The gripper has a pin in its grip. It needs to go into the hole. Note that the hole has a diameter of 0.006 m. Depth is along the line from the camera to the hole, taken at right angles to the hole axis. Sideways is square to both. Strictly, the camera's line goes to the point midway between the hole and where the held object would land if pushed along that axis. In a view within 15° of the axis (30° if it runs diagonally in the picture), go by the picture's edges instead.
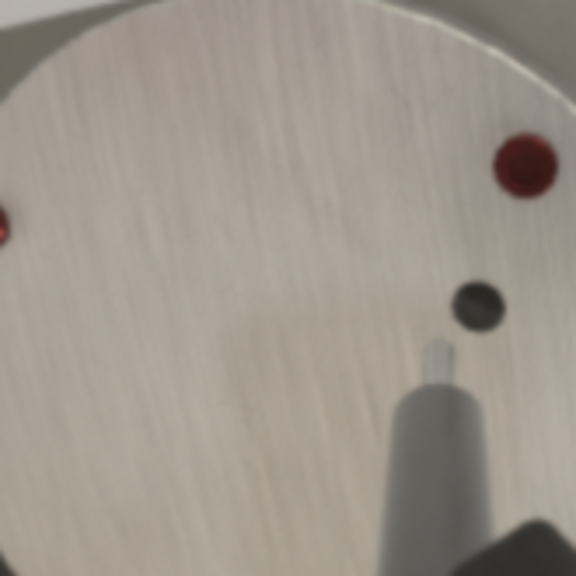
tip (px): x=439, y=336
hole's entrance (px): x=478, y=307
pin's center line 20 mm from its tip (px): x=438, y=425
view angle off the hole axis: 23 degrees
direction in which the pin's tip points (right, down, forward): [0.00, -0.32, 0.95]
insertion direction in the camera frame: [0.20, -0.33, 0.92]
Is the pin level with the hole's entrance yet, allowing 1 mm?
no
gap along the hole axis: 7.0 mm
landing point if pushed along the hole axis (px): x=452, y=311
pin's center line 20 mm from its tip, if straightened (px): x=391, y=424
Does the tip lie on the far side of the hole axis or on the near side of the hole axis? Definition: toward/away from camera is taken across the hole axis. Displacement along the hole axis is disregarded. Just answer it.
far side
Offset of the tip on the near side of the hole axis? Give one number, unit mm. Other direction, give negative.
-1.8
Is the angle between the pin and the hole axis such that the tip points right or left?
left
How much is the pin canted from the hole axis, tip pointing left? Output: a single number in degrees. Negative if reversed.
10
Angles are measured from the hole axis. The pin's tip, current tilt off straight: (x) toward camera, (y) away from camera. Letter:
y
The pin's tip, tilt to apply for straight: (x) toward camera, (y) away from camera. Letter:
x
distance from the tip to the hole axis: 2.9 mm
